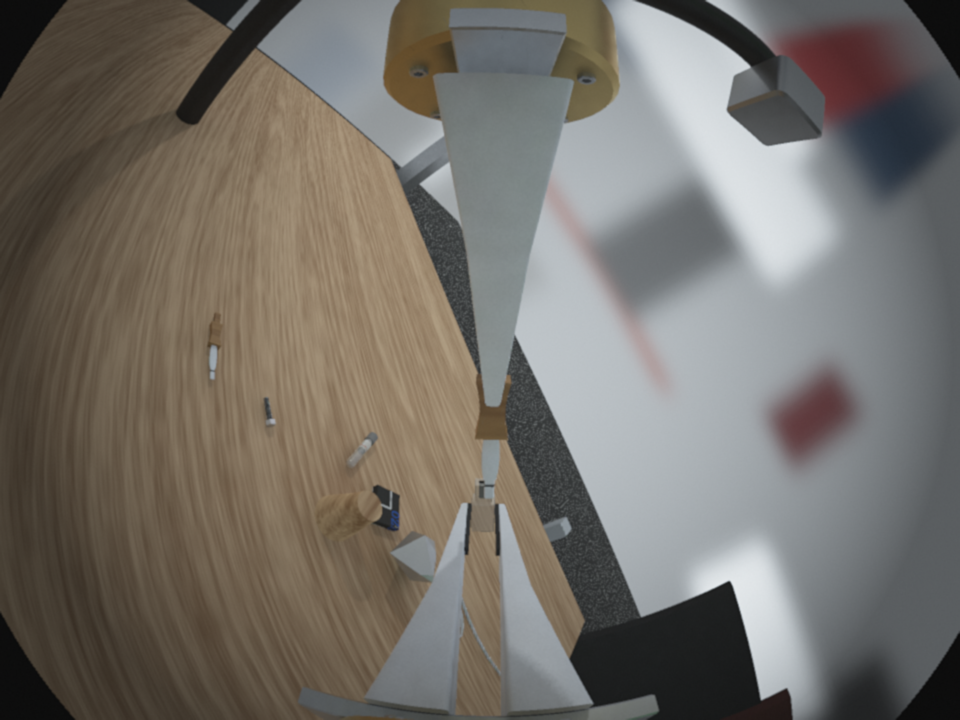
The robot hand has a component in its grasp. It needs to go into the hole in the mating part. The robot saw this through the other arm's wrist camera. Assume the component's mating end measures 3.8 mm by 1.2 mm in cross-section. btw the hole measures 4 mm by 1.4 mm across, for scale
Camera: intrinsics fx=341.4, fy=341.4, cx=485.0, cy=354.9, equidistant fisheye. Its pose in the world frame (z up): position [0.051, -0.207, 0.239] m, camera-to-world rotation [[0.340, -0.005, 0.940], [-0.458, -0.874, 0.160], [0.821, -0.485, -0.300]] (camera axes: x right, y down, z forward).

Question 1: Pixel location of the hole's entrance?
(483,482)
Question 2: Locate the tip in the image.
(488,497)
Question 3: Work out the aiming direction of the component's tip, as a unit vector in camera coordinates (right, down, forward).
[-0.02, 0.95, 0.32]
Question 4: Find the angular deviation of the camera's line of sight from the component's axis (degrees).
48°
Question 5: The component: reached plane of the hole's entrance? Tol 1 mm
Yes
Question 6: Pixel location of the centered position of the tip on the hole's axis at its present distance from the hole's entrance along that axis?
(483,481)
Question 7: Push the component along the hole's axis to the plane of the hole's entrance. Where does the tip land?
(488,498)
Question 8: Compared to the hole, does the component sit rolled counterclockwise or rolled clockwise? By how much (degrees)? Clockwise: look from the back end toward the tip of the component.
Unclear from this view: probably between 22° clockwise and 16° counterclockwise. A closer look or another angle would help.
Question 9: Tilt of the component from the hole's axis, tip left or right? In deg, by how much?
0°
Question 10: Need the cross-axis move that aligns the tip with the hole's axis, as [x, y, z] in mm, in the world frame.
[7.5, 5.4, -2.5]
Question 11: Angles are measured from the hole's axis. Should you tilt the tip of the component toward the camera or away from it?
away
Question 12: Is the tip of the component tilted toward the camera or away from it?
toward
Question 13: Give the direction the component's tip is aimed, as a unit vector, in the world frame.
[0.28, -0.77, -0.58]
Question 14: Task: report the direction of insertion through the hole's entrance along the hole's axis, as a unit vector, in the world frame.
[0.35, -0.74, -0.58]
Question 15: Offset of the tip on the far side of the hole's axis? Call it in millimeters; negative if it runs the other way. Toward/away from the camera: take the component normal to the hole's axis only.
-9.3
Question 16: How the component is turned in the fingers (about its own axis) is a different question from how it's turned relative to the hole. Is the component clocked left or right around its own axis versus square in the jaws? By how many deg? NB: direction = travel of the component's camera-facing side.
Hard to tell from this view: probably between 8° left and 29° right. I'd look again from closer, or from another side.
